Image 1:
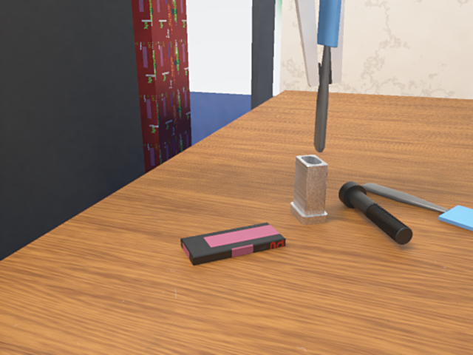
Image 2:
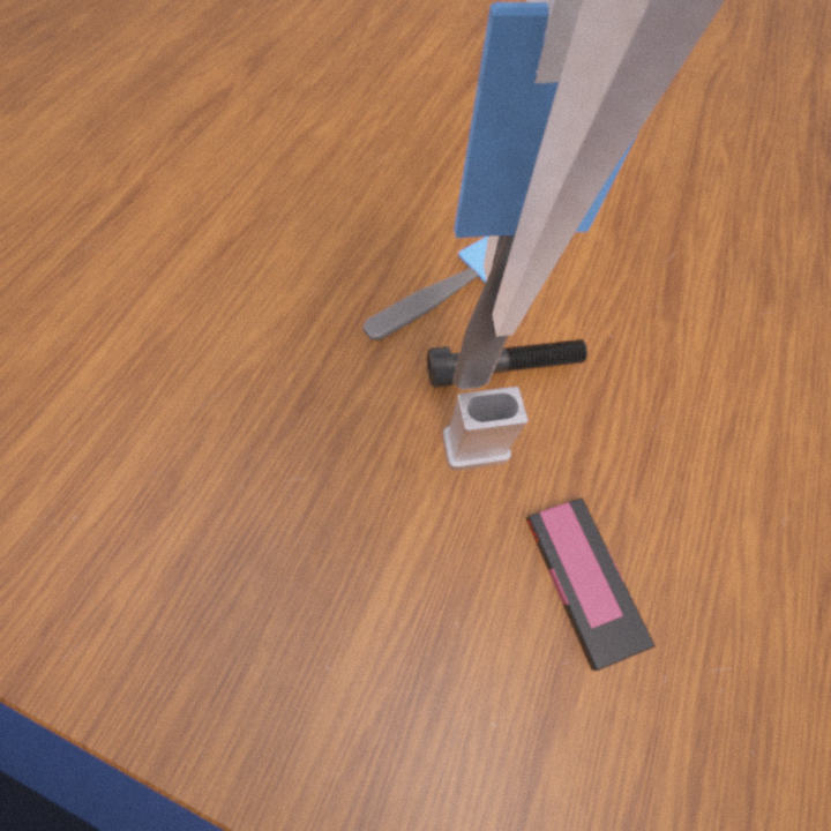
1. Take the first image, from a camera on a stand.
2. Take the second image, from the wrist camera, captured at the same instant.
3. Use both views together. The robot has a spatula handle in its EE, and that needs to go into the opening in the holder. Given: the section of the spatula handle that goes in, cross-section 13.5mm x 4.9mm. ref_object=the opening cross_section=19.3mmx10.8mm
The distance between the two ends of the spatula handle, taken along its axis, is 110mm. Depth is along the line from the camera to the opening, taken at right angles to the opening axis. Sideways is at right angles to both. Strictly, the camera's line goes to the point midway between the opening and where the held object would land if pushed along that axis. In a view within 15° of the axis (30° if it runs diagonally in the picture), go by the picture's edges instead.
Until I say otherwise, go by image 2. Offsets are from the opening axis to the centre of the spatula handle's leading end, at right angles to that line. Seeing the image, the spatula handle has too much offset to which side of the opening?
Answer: The left
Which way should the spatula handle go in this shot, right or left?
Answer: It should go right.
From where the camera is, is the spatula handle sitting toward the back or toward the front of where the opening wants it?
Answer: back
